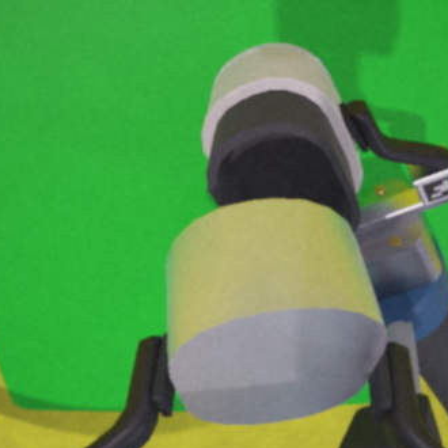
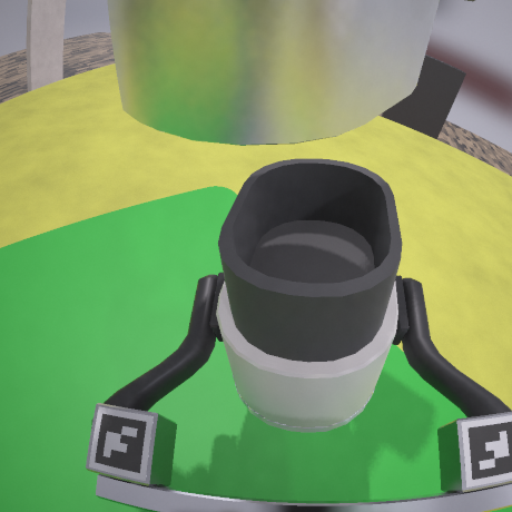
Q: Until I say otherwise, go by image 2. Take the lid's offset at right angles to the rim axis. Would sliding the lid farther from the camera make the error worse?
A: Yes
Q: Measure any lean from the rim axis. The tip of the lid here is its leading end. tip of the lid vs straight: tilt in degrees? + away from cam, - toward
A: +8°
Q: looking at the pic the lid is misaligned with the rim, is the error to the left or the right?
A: to the left
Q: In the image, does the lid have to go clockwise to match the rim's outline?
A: No.
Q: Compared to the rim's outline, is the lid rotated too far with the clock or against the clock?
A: with
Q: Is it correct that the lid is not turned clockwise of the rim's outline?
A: No
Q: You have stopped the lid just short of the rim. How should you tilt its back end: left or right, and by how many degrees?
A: Left, 5°
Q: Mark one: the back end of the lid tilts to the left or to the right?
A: right
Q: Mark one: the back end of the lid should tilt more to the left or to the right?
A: left
